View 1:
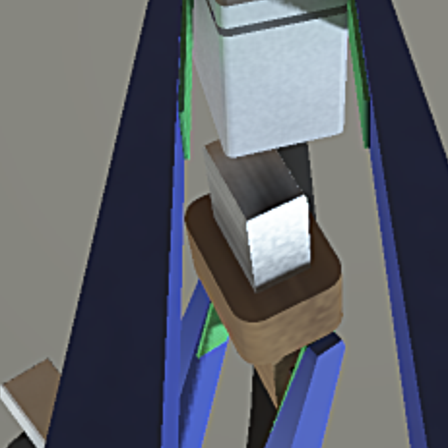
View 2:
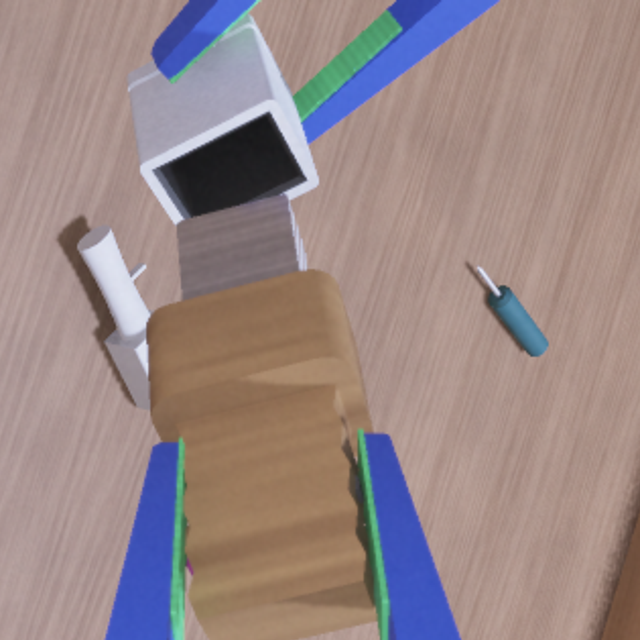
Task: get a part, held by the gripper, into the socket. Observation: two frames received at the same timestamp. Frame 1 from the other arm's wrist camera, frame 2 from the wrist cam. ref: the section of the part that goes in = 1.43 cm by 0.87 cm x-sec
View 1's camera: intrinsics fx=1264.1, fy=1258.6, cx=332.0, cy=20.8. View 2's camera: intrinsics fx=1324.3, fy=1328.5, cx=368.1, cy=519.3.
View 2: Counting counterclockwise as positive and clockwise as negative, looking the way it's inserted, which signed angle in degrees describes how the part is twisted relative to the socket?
-10°
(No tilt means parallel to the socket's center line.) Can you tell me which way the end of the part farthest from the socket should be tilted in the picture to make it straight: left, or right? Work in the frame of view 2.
Right
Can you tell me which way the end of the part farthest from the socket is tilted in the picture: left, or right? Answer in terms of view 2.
Left
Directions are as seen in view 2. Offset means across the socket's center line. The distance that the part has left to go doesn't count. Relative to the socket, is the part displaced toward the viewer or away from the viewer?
Toward the viewer
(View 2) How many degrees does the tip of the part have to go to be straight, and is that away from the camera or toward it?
5°, away from the camera
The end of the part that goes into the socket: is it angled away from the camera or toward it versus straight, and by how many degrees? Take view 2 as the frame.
Toward the camera, 5°
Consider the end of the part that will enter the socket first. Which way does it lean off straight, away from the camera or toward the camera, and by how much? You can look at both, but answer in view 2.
Toward the camera, 5°
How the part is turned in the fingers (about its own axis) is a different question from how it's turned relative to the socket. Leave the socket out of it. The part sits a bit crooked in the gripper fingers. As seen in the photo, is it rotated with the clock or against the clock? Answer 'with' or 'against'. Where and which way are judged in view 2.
against
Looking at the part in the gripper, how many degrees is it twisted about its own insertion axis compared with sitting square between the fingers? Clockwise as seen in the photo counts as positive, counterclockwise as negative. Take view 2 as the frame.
-13°
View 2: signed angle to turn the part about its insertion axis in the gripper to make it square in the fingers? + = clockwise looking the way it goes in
+13°
